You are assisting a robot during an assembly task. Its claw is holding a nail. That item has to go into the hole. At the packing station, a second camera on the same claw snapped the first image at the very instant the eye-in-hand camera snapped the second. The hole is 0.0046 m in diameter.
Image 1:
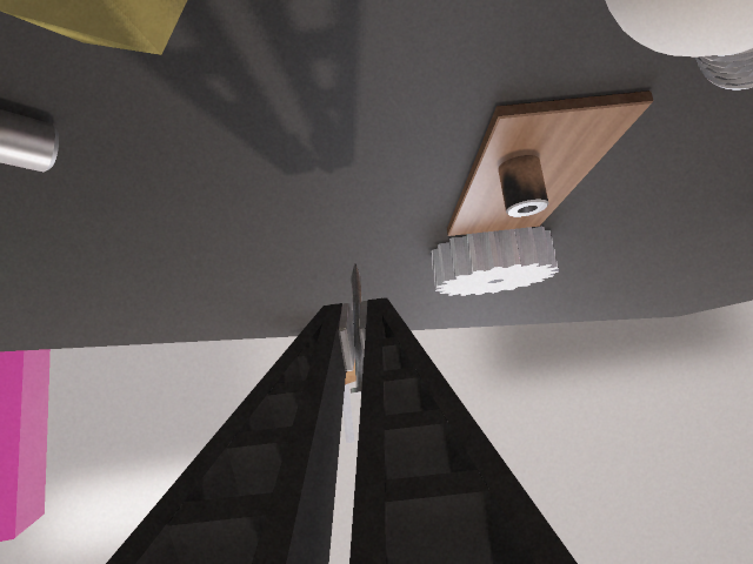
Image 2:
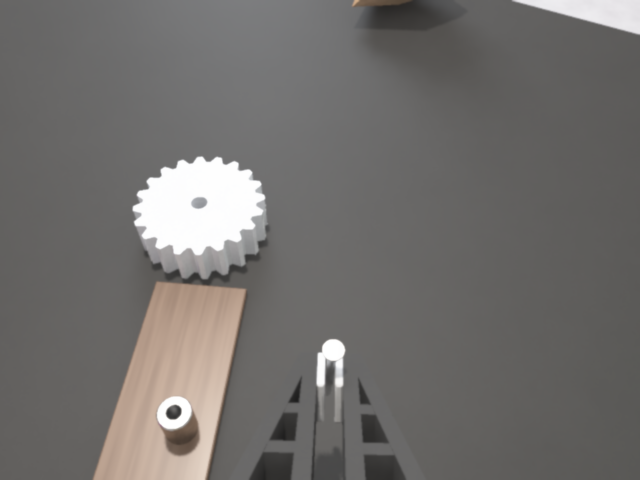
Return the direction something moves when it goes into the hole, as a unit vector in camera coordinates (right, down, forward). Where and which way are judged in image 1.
[-0.11, -0.97, 0.23]

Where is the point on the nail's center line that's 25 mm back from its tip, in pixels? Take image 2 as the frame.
(332, 357)

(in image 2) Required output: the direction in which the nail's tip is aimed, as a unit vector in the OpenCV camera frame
[-0.03, 0.55, 0.84]

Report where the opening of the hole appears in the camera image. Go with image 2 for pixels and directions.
(173, 412)

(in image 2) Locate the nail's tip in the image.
(326, 395)

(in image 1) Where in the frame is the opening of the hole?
(527, 209)

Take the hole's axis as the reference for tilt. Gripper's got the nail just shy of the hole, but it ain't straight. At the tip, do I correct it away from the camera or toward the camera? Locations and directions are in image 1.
Toward

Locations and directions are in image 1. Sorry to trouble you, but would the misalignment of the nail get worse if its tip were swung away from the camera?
Yes

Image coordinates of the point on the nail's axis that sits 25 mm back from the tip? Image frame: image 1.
(360, 372)

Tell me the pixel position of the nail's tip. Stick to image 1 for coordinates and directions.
(355, 263)

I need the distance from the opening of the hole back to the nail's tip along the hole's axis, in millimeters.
6.6 mm

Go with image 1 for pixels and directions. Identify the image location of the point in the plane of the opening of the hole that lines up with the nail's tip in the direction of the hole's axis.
(352, 236)

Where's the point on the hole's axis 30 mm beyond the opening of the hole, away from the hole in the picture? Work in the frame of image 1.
(553, 341)

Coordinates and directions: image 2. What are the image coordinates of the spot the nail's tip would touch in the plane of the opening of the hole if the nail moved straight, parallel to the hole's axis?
(326, 406)
